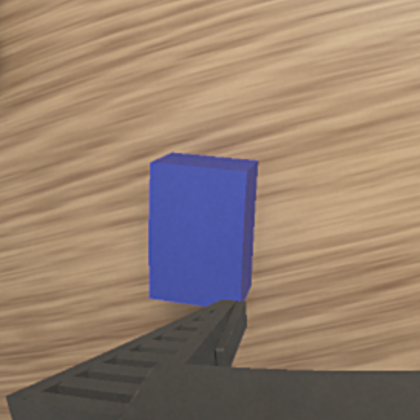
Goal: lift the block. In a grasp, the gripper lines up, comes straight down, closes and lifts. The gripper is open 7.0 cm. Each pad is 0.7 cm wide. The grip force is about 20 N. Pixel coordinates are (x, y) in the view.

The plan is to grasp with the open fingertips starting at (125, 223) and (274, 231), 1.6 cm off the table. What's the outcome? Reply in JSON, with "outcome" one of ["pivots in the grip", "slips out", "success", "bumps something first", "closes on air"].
{"outcome": "success"}
